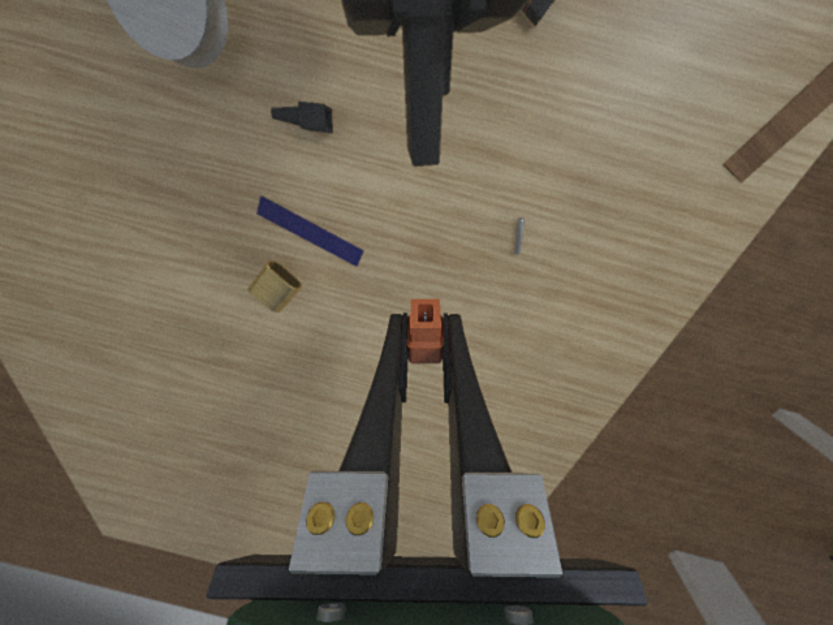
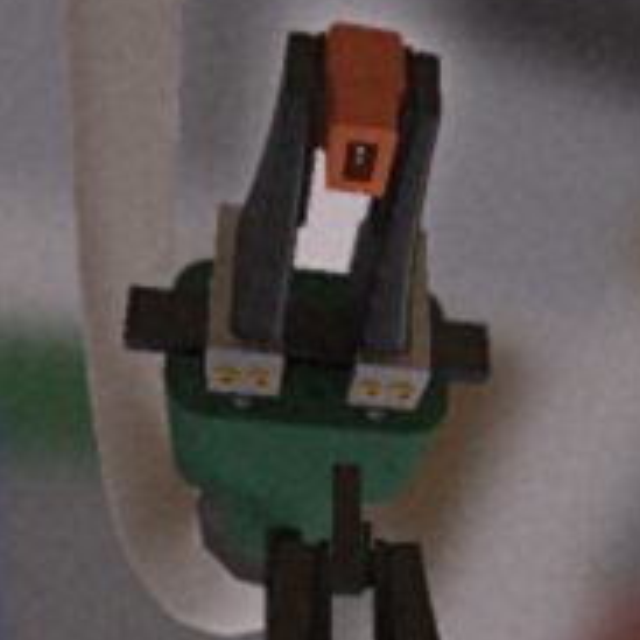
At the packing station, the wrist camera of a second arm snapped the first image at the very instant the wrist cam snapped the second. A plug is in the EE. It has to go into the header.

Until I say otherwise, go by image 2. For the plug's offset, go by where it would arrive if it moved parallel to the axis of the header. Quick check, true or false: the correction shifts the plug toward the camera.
True
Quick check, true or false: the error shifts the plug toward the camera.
False
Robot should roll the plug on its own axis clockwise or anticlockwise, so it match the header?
clockwise
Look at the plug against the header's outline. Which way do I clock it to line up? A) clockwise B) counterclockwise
A
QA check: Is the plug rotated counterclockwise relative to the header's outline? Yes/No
Yes
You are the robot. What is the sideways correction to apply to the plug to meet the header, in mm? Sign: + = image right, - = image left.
+2.1 mm
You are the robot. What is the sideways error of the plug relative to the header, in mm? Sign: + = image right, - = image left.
-2.1 mm
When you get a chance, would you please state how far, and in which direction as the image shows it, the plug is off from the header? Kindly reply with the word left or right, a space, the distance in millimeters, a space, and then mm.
left 2.1 mm
